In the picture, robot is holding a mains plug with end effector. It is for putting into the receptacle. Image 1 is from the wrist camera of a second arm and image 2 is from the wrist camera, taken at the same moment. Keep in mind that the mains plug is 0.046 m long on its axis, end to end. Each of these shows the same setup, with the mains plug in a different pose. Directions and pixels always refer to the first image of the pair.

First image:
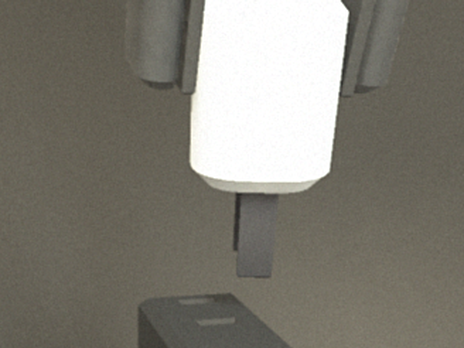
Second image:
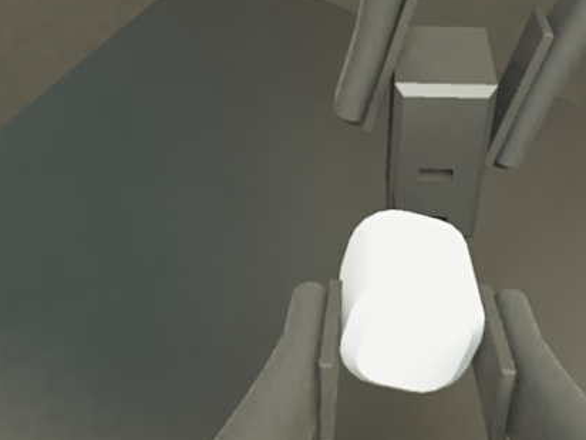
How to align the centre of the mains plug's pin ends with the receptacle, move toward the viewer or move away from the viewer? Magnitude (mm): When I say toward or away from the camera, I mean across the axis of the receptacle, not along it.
Toward, 3 mm
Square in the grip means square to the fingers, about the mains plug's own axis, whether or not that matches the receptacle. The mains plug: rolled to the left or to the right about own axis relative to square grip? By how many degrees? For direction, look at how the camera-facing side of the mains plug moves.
Left, 15°
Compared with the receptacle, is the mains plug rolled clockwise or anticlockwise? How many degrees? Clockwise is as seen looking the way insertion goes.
Clockwise, 15°
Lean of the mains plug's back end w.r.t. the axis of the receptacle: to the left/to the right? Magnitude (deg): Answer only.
0°
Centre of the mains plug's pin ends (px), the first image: (251, 263)
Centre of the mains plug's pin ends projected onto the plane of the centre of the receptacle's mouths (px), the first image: (248, 308)

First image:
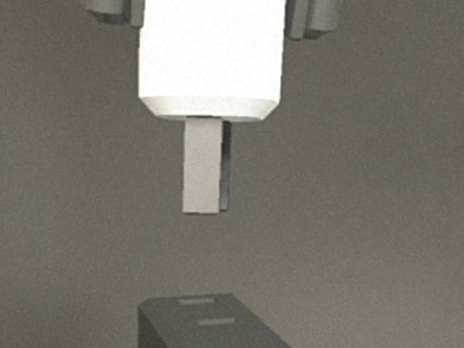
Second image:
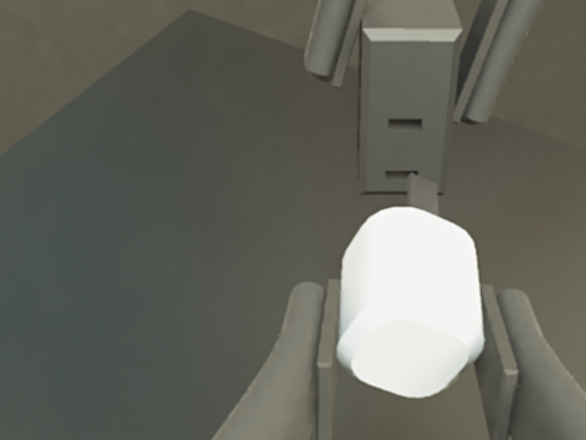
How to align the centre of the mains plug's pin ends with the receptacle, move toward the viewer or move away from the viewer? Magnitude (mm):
Toward, 3 mm
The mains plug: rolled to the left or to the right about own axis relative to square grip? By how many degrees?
Left, 26°
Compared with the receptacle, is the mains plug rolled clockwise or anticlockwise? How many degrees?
Clockwise, 26°
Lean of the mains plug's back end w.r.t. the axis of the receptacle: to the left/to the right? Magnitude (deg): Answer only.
0°
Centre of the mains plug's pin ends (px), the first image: (206, 212)
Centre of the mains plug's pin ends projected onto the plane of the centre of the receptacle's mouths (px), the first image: (203, 306)

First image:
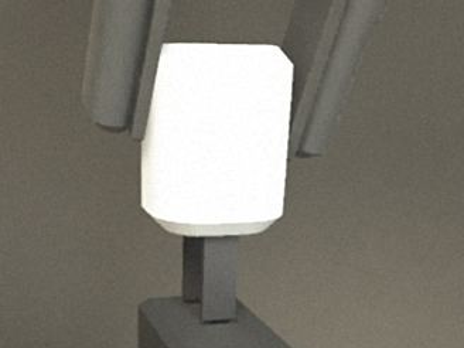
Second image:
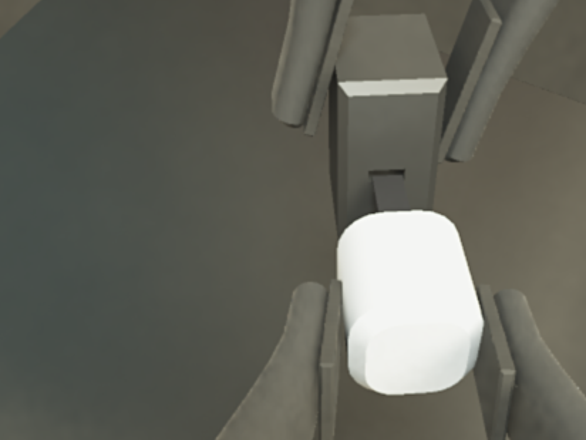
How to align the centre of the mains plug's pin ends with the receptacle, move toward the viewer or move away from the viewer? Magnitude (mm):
0 mm
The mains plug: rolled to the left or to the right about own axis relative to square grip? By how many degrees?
0°
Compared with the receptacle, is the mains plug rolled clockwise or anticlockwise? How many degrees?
0°
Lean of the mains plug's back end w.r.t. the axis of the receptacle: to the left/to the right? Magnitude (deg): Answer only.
0°
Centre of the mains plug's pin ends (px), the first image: (207, 309)
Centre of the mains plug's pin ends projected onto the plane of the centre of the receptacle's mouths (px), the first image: (207, 310)

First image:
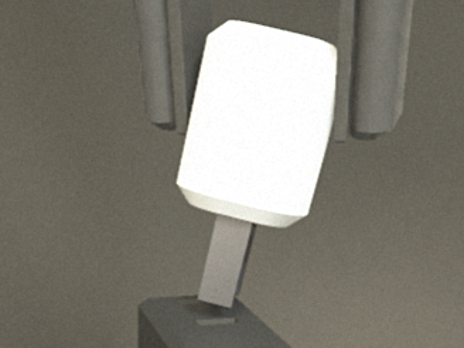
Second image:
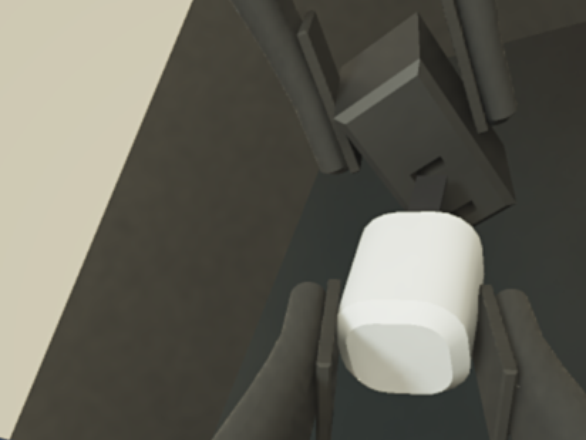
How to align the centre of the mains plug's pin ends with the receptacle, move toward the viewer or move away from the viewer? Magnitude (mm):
0 mm
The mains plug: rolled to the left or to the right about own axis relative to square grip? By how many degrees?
Right, 12°
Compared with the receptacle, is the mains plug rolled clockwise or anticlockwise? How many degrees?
Clockwise, 26°
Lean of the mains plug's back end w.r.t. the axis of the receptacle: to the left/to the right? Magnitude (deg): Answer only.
Right, 11°
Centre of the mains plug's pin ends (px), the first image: (219, 297)
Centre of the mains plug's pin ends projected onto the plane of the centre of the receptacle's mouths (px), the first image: (218, 310)

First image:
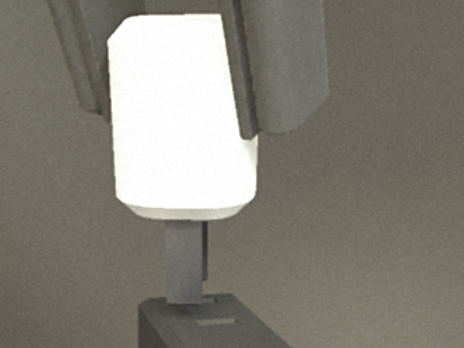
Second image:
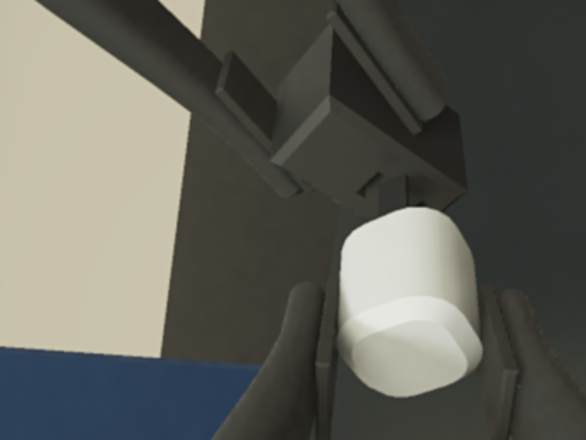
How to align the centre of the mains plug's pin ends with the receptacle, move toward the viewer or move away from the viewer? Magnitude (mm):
Away, 1 mm
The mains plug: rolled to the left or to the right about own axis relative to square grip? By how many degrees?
Right, 30°
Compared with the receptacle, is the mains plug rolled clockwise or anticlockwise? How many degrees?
Clockwise, 22°
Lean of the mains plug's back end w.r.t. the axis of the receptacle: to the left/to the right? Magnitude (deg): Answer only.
Left, 2°
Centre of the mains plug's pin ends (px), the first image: (188, 291)
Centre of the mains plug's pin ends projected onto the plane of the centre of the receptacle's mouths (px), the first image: (187, 311)

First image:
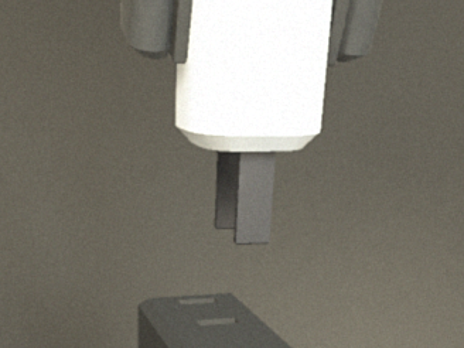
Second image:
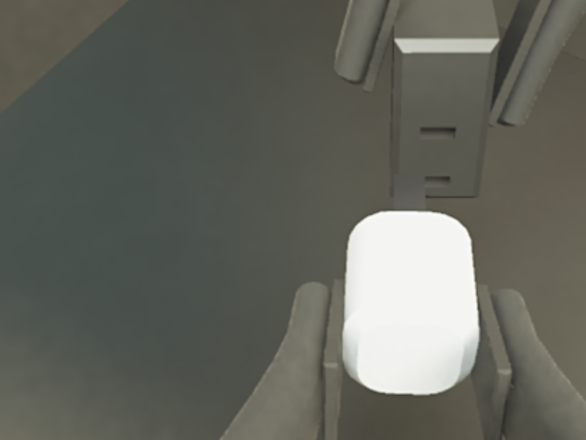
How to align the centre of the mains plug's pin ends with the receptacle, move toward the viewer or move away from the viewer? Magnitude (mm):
Toward, 4 mm
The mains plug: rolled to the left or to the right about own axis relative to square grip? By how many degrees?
0°
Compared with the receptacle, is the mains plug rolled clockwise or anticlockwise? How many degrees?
Clockwise, 2°
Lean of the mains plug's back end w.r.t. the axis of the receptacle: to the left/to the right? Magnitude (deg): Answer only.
0°
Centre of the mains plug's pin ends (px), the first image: (240, 235)
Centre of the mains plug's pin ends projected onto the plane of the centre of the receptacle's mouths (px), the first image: (237, 306)
